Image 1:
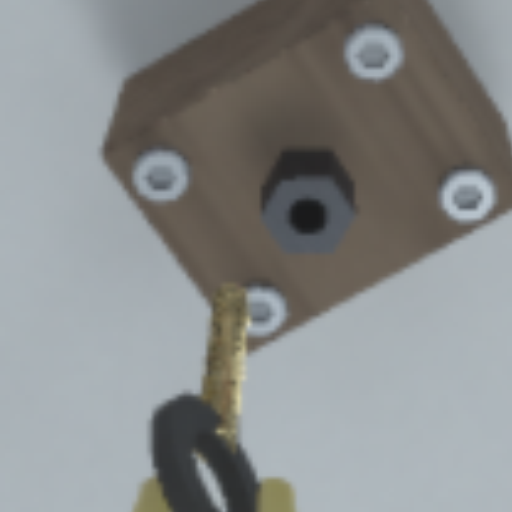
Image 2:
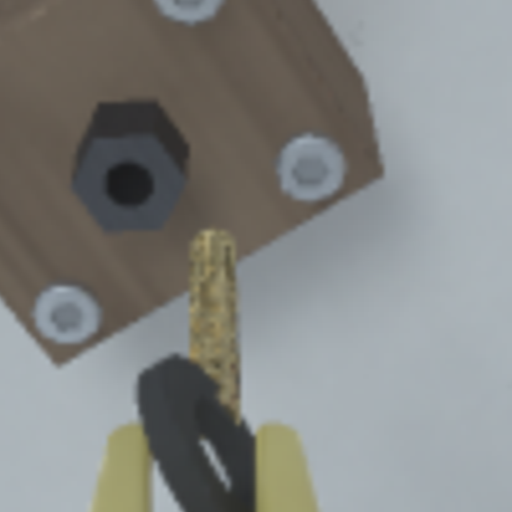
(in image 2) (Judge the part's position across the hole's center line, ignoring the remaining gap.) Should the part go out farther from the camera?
Yes

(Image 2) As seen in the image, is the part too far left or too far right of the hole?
Too far right

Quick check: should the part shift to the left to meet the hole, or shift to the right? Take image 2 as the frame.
It should shift to the left.
